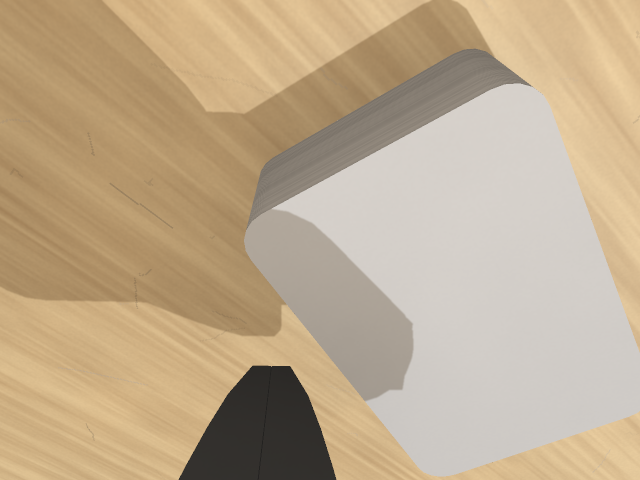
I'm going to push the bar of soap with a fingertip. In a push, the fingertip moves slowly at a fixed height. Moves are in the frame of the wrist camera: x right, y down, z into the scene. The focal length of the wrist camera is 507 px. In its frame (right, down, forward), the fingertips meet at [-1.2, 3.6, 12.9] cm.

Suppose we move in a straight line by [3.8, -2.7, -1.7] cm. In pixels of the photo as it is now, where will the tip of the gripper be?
[437, 283]

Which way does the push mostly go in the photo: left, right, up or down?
right

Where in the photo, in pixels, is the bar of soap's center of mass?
[454, 290]

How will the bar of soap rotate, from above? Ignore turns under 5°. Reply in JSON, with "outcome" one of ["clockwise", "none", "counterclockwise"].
{"outcome": "clockwise"}
